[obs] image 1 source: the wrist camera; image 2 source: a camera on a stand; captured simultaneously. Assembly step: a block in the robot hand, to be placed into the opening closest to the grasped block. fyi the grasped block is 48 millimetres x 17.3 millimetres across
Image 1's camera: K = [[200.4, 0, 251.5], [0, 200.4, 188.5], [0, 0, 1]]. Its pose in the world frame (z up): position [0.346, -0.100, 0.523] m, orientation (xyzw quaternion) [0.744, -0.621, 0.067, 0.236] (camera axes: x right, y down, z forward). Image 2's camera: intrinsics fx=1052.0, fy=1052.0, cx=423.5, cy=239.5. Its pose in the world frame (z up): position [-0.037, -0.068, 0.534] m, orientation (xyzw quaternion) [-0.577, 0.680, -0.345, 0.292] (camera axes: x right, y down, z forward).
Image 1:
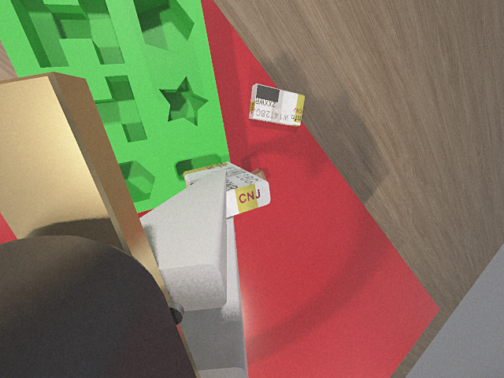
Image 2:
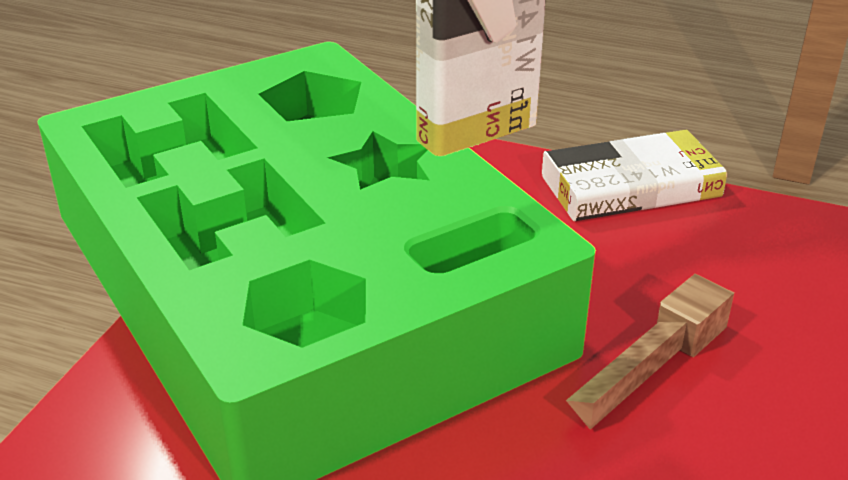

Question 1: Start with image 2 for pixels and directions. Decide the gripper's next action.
It's lined up and straight, so guide it straight in.
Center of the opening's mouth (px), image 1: [199, 167]
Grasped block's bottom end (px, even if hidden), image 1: [208, 174]
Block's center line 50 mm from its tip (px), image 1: [221, 187]
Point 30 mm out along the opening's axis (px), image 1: [204, 171]
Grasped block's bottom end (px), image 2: [477, 131]
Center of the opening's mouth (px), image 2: [472, 238]
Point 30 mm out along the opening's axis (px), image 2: [475, 178]
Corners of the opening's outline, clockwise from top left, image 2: [402, 244], [509, 205], [542, 232], [433, 274]
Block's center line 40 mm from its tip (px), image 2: [480, 37]
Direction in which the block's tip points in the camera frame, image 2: [0.00, 0.81, 0.59]
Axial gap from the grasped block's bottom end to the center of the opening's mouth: 51 mm
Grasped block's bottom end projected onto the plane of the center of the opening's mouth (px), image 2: [473, 236]
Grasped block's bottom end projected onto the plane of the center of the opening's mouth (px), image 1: [200, 166]
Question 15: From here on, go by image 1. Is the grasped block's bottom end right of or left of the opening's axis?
Right
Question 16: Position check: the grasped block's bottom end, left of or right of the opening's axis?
Right
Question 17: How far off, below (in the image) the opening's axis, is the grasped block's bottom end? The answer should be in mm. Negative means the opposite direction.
-1
